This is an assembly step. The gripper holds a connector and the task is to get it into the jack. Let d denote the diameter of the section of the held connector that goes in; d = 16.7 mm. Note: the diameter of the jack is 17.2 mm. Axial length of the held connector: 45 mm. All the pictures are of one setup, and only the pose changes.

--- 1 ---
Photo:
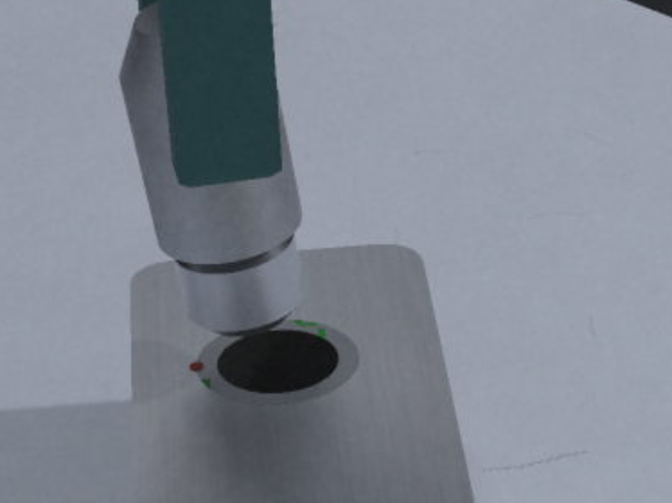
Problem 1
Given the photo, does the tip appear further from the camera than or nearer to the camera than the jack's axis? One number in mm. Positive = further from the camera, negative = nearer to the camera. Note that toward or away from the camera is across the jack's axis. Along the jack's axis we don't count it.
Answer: -1.5
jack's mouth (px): (277, 361)
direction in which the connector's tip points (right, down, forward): [0.17, 0.81, 0.56]
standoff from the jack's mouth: 8.8 mm

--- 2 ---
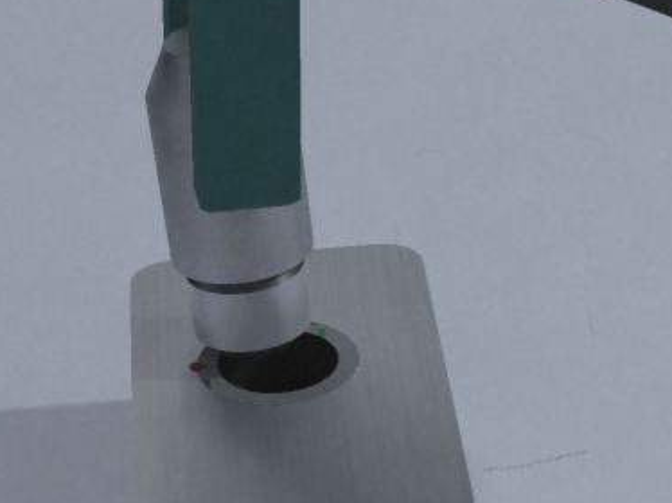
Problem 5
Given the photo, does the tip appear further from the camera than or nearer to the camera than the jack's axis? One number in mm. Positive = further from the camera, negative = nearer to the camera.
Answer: 4.1
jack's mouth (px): (277, 361)
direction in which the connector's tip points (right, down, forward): [0.11, 0.84, 0.52]
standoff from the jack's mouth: 1.6 mm

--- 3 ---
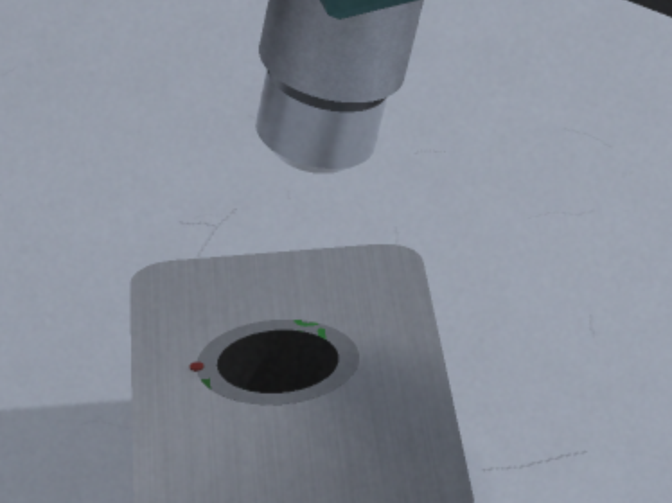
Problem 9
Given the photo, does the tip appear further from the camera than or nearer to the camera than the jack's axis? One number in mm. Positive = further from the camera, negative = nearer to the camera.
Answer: 9.1
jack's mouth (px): (277, 361)
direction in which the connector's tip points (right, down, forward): [-0.19, 0.76, 0.62]
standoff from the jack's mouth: 28.0 mm

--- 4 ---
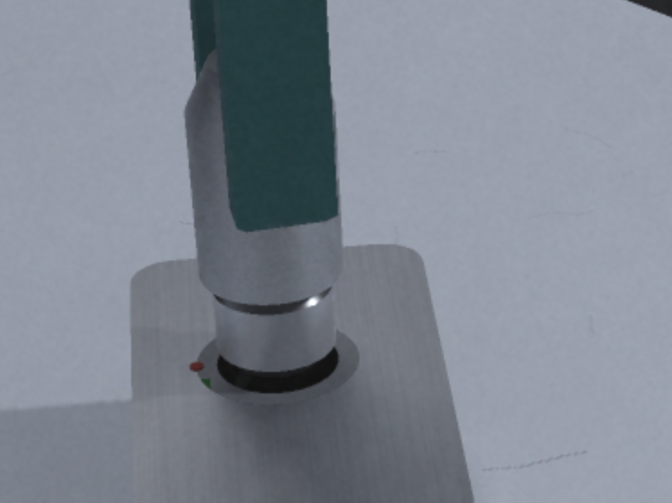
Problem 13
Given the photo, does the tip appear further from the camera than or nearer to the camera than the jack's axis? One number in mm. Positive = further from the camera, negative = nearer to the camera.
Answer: 0.0
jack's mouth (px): (277, 361)
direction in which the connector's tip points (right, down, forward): [0.05, 0.83, 0.56]
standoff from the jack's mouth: 0.9 mm

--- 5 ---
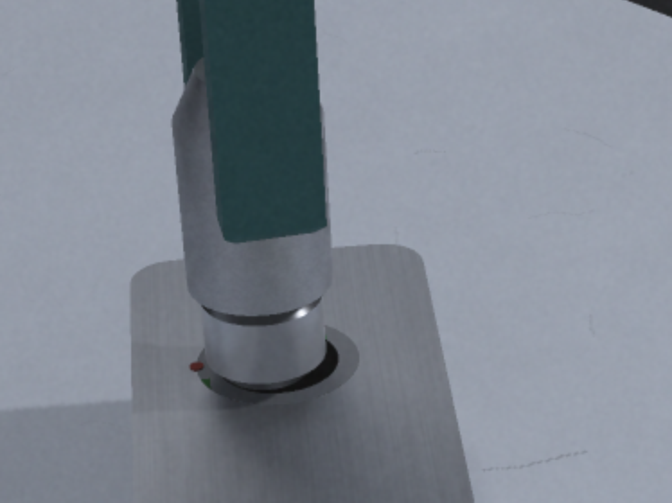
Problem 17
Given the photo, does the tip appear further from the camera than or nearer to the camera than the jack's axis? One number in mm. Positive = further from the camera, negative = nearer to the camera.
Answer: -3.8
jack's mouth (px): (277, 361)
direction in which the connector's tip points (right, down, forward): [0.05, 0.83, 0.55]
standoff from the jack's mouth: 1.3 mm

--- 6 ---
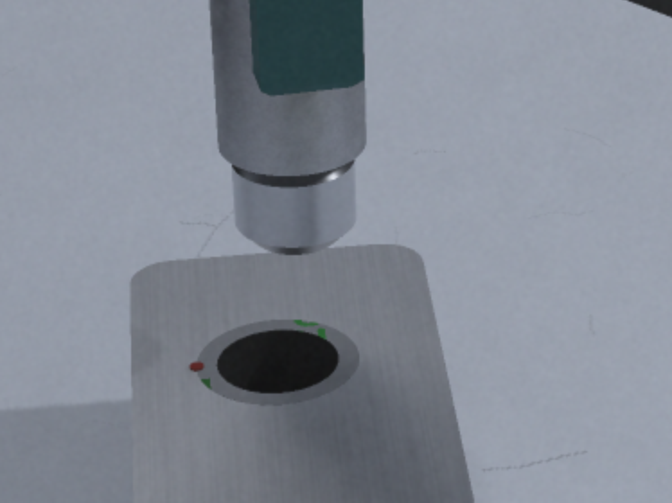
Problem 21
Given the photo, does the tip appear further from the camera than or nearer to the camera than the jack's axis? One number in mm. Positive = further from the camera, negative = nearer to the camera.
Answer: 2.5
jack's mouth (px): (277, 361)
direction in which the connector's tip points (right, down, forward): [0.03, 0.83, 0.55]
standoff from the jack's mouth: 18.5 mm

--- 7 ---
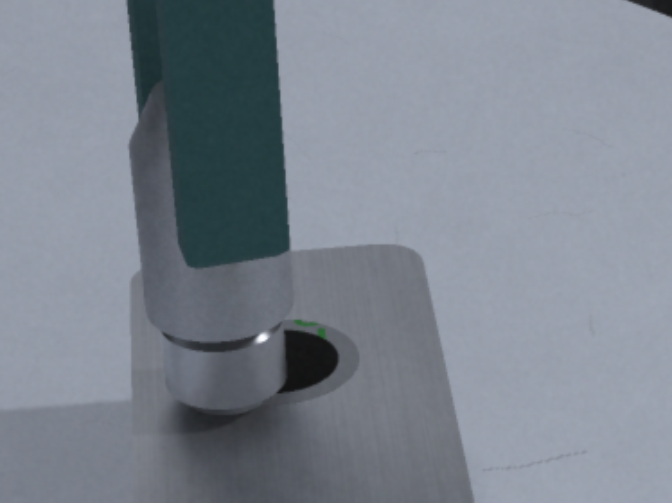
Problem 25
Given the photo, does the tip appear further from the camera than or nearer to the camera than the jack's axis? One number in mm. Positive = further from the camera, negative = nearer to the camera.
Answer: -9.1
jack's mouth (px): (277, 361)
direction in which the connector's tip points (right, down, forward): [0.05, 0.83, 0.56]
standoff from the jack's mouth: 1.1 mm
